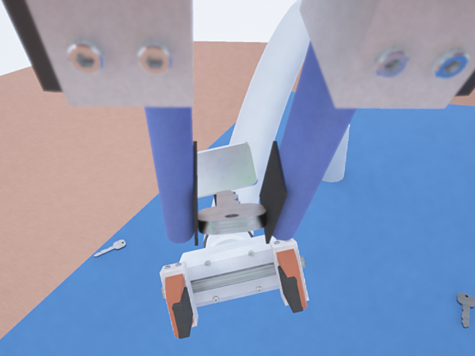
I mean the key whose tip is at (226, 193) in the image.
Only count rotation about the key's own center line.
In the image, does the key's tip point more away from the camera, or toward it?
Away
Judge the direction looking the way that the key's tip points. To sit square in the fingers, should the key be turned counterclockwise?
No
